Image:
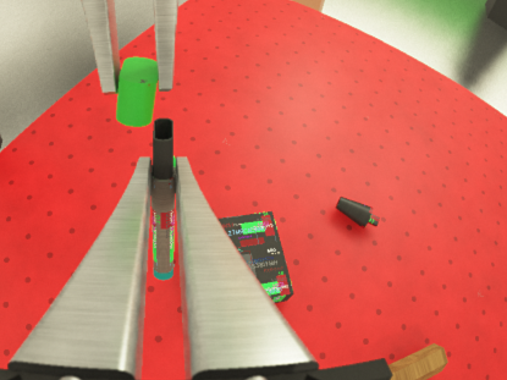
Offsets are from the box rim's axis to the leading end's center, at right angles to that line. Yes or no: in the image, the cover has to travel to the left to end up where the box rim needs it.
No
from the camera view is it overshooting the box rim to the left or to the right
to the left
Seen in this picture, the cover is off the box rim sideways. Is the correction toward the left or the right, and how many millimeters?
Toward the right, 11.7 mm
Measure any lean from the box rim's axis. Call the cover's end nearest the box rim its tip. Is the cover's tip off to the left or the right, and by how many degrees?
The left, 8°
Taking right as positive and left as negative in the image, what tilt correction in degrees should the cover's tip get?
8°
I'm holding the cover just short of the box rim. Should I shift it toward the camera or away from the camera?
I should shift it away from the camera.
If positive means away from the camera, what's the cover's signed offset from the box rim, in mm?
-5.2 mm
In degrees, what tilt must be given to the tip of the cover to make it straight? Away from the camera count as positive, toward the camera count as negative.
-4°
